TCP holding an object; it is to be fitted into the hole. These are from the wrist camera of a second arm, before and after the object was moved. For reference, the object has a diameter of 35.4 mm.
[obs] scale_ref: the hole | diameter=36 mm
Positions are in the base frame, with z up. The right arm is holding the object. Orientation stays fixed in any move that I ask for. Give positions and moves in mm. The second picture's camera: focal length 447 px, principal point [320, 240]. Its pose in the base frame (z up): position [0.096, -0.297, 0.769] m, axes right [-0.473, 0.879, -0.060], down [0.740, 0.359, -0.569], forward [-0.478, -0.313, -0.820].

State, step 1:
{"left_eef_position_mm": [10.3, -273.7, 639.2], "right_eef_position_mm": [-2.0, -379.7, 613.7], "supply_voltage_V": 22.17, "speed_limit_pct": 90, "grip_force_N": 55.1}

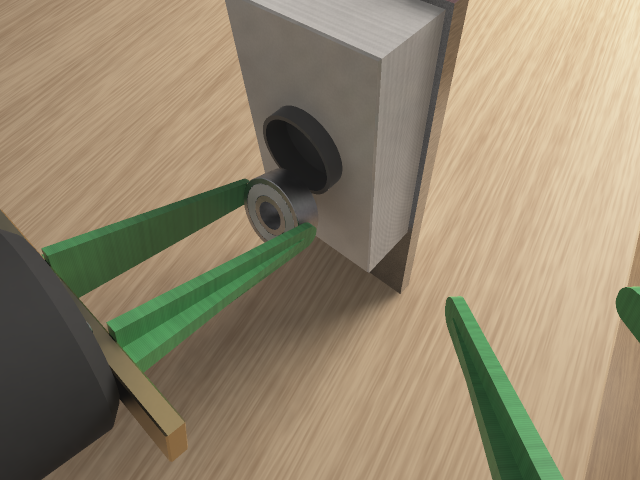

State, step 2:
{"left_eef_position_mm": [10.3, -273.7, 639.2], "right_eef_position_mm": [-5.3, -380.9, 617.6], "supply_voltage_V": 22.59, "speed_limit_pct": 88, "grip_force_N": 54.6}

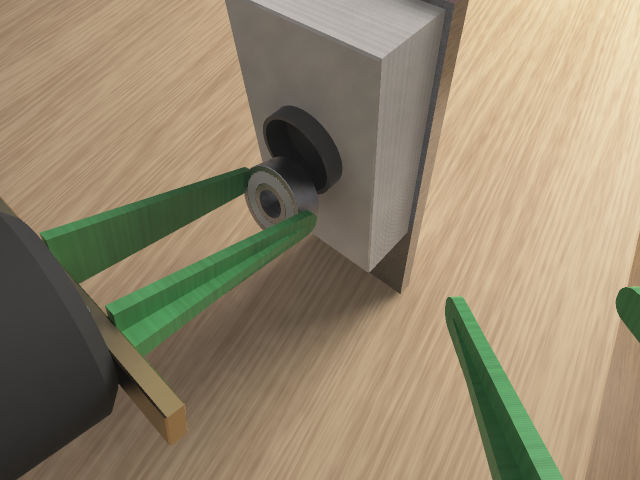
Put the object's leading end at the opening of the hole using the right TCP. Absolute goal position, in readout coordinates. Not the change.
[-12.4, -379.9, 635.1]

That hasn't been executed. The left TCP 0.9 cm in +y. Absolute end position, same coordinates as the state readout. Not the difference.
[10.3, -264.7, 639.2]
